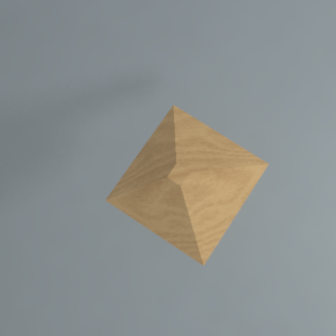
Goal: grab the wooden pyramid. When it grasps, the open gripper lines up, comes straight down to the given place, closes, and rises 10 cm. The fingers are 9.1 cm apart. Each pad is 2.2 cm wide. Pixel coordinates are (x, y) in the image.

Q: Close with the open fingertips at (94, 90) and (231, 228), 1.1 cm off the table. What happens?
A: It slips out of the fingers as they lift.
